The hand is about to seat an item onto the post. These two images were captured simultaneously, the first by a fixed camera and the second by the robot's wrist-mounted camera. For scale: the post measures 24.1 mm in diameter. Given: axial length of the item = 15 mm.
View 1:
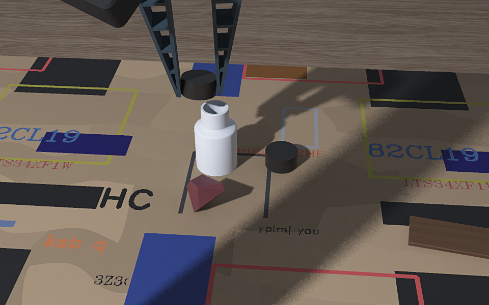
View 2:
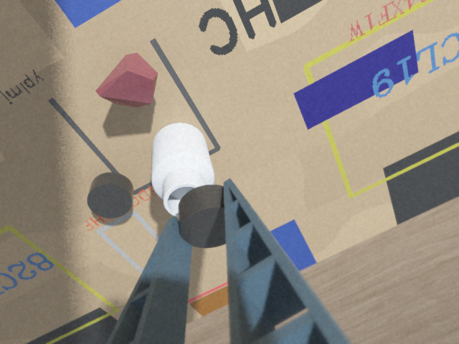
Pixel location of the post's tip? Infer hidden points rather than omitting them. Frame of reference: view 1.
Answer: [214, 107]

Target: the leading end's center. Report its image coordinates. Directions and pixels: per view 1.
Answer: [198, 93]

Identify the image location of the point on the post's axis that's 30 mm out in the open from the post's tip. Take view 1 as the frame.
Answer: [213, 76]

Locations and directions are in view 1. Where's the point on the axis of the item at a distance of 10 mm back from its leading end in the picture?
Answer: [199, 81]

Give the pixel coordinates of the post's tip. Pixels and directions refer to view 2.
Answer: [186, 201]

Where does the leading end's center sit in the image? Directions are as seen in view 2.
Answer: [207, 205]

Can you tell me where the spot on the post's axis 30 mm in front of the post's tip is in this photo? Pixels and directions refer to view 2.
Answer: [190, 240]

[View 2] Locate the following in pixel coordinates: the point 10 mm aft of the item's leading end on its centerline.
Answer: [210, 220]

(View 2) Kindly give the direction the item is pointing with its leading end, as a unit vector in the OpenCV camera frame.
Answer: [-0.19, -0.66, 0.73]

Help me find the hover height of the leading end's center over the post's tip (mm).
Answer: 15.2 mm

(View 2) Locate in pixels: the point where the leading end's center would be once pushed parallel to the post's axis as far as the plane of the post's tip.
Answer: [204, 187]

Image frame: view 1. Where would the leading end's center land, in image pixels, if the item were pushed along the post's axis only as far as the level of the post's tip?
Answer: [199, 108]

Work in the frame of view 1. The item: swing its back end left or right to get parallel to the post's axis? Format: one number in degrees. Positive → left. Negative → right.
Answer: 4

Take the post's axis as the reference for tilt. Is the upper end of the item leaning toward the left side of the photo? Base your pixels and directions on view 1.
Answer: No

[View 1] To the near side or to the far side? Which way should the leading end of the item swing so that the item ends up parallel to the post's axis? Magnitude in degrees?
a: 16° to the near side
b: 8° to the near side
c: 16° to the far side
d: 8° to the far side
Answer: d

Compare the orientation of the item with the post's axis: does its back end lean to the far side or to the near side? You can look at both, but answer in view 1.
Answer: Far side
